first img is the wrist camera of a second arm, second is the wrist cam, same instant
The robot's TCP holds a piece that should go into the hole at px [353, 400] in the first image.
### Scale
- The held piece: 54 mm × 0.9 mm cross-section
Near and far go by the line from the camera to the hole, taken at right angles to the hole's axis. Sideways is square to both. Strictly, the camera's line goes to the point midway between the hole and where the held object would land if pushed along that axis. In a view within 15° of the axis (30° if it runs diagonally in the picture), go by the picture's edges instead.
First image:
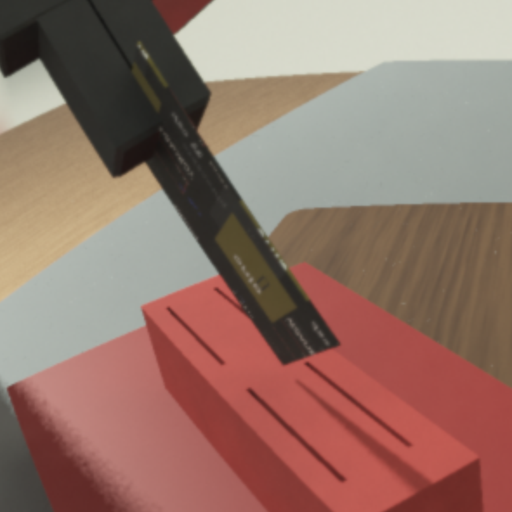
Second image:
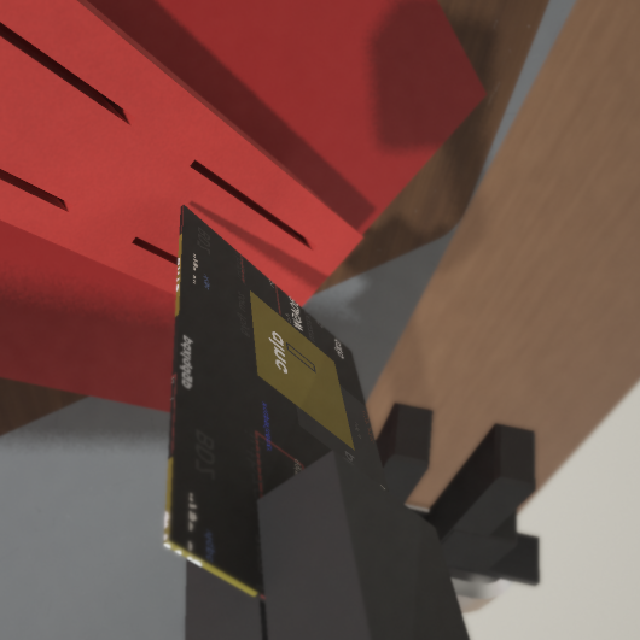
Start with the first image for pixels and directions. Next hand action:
Tilt the piece's back end 24.6° right and 24.7° toward the camera, pivoting on its leading end. Shift the piece 10 mm right and 2 mm away from the camera. Then guide it straight in.
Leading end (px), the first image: [308, 356]
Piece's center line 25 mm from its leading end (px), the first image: [253, 277]
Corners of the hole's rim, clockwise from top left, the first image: [304, 364], [309, 362], [412, 443], [406, 446]
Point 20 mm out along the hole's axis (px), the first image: [342, 337]
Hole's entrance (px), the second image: [261, 211]
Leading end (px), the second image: [272, 284]
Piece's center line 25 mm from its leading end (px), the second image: [282, 351]
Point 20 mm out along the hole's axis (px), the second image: [314, 262]
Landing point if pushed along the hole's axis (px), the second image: [229, 239]
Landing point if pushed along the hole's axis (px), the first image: [319, 410]
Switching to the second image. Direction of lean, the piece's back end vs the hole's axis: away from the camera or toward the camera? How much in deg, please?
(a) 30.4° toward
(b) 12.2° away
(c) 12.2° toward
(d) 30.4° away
a
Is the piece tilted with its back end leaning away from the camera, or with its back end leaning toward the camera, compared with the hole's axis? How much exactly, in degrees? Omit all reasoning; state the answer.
Toward, 30.4°
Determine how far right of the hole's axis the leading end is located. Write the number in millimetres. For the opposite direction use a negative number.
-10
